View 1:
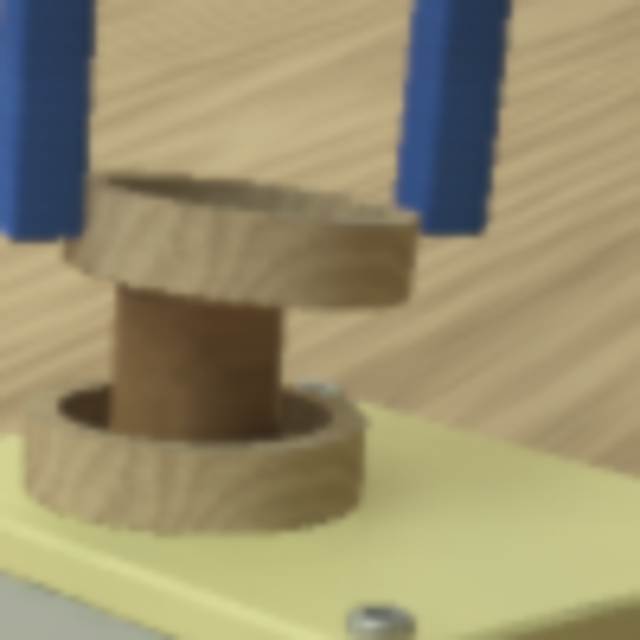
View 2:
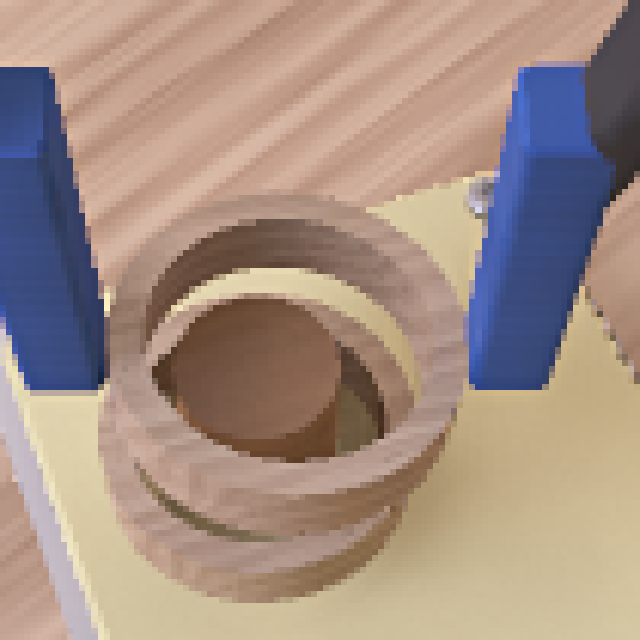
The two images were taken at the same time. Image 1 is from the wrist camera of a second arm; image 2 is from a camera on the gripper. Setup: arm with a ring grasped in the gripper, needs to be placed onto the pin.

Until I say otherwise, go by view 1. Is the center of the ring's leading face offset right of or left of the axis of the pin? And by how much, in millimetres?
right, 4 mm
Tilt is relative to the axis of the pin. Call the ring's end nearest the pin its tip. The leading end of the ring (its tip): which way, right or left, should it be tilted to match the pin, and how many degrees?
Right, 4°
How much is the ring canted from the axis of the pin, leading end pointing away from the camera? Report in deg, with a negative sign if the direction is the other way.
-3
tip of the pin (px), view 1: [200, 290]
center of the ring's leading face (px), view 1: [236, 279]
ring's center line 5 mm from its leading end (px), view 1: [242, 230]
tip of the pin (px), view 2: [256, 365]
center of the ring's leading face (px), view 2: [283, 380]
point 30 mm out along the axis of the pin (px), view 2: [249, 189]
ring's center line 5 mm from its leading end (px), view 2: [286, 354]
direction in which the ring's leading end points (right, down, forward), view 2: [-0.09, 0.54, 0.84]
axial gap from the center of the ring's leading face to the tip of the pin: 2 mm
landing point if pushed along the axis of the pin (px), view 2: [283, 388]
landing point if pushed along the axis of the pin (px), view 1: [235, 295]
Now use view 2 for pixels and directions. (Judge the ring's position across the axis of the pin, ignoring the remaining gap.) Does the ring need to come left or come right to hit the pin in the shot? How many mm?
Left, 3 mm
